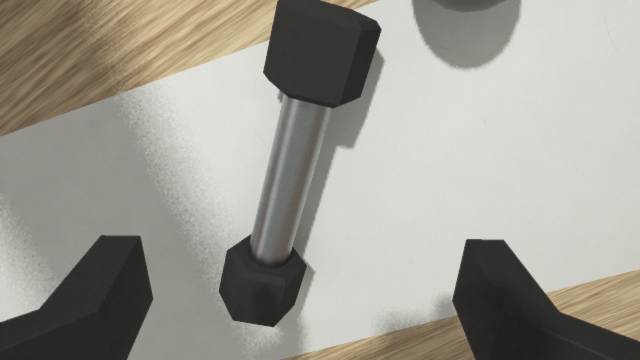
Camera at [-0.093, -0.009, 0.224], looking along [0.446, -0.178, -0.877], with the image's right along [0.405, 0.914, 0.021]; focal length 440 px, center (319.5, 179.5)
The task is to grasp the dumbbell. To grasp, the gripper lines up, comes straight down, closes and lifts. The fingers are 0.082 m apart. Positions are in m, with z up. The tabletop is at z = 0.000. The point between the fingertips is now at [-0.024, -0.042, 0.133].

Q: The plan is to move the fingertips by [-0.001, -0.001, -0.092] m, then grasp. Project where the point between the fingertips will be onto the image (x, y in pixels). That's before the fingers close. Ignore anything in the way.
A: [303, 134]

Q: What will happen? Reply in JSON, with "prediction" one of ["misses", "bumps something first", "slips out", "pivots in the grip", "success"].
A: {"prediction": "misses"}

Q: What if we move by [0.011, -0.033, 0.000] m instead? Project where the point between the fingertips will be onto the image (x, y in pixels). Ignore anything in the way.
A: [216, 335]

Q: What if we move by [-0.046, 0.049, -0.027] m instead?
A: [406, 7]

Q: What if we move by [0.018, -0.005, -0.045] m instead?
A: [315, 230]

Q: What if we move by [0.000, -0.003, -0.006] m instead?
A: [293, 260]
